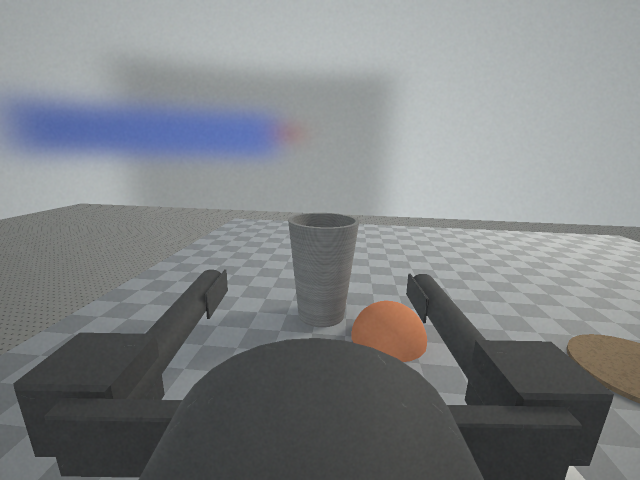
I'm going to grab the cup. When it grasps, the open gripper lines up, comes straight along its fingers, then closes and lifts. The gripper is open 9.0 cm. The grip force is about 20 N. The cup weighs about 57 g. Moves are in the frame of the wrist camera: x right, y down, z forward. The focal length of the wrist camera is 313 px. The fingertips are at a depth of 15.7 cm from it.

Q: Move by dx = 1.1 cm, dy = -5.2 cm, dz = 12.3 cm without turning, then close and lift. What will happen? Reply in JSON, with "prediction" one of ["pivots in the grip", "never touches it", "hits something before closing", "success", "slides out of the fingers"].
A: {"prediction": "never touches it"}
